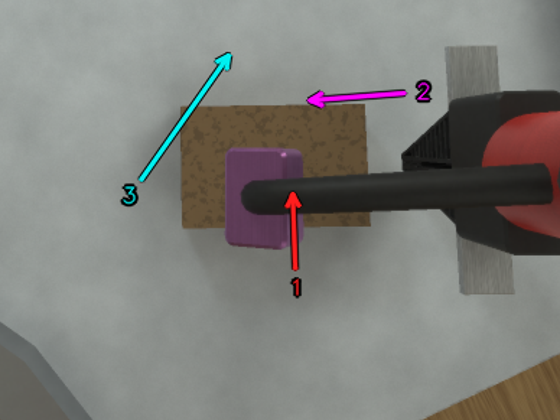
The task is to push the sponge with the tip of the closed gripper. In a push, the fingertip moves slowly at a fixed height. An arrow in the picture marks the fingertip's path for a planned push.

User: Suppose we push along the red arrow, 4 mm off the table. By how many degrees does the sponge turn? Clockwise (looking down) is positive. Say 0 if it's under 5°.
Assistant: -7
